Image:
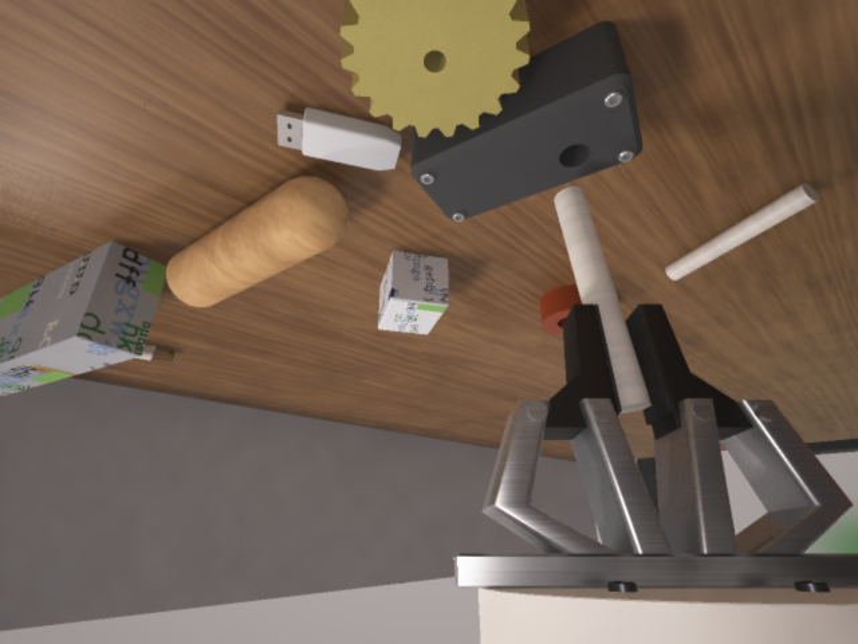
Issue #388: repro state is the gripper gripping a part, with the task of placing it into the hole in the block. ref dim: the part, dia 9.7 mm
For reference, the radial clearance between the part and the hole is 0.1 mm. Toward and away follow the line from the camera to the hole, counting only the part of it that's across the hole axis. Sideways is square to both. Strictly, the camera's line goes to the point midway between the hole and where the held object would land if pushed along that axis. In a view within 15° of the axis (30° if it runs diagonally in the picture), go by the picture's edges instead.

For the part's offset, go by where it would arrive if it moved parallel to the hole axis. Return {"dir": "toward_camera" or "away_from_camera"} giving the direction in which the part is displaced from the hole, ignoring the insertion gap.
{"dir": "away_from_camera"}

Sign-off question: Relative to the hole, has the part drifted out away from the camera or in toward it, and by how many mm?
Out away from the camera, 6.3 mm

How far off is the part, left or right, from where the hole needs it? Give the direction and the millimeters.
4.0 mm left

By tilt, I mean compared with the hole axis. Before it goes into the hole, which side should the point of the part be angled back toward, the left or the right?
It should be angled back toward the right.
